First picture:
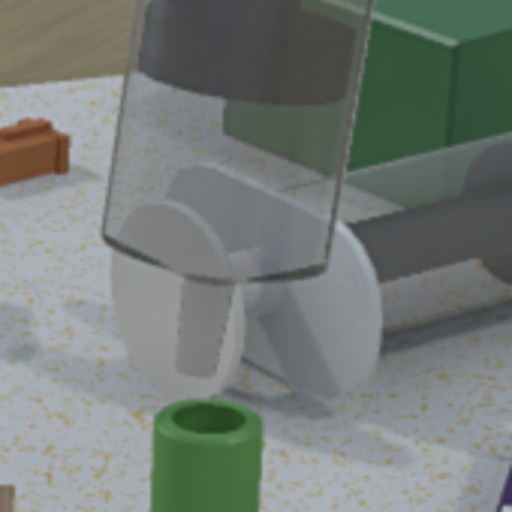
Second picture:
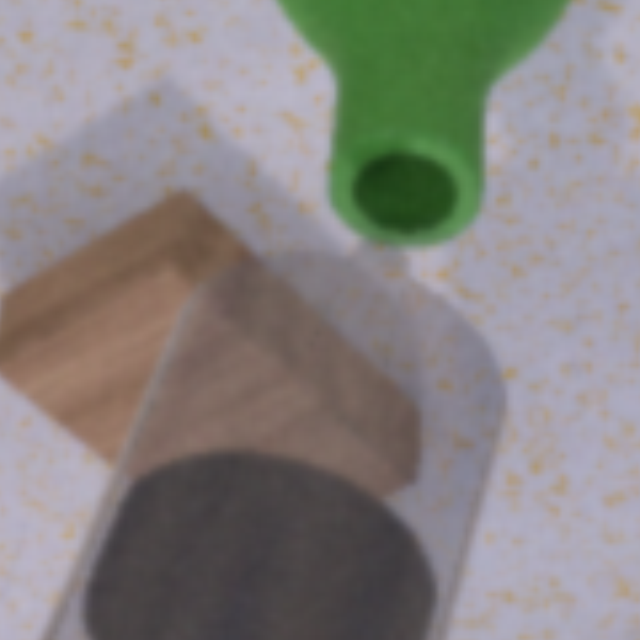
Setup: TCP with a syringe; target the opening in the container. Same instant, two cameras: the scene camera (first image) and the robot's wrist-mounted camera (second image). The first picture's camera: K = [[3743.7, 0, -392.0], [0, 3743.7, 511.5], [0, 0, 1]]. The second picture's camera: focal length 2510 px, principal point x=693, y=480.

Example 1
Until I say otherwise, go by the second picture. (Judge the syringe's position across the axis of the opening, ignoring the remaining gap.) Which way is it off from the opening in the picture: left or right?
Left
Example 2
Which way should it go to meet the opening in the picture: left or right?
Right
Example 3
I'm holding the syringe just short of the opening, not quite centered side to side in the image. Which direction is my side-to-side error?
Leftward.
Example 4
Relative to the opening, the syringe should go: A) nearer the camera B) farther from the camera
A
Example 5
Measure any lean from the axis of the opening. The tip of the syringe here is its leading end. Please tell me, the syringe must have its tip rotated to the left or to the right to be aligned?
To the left.
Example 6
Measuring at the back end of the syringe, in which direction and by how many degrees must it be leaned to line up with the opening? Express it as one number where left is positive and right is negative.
-10°
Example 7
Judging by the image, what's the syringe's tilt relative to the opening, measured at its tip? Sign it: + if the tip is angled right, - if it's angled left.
10°
